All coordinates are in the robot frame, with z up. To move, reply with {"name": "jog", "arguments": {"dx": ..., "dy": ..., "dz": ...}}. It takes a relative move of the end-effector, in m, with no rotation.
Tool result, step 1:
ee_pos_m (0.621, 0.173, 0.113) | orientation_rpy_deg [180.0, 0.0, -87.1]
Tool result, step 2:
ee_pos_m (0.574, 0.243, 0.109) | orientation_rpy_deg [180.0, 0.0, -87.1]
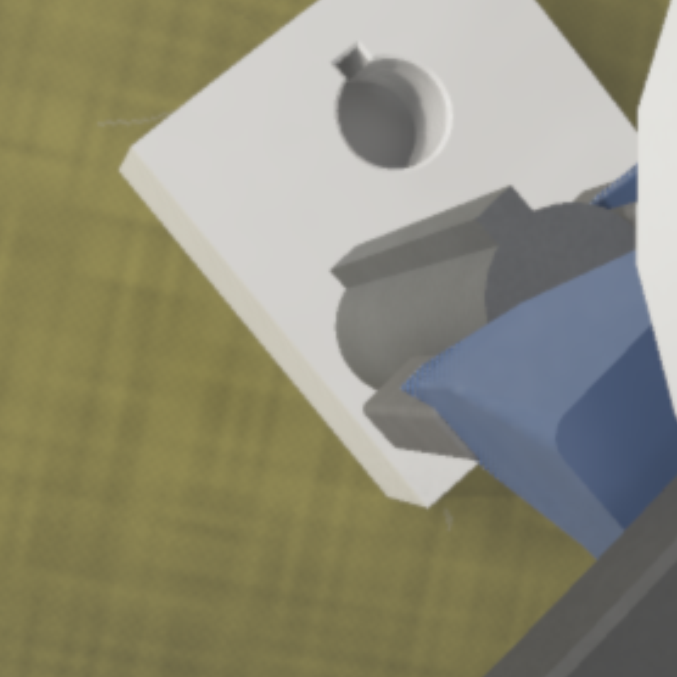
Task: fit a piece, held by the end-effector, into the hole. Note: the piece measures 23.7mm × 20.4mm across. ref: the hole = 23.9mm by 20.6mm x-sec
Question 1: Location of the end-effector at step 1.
(0.621, 0.173, 0.113)
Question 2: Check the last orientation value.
[180.0, 0.0, -87.1]
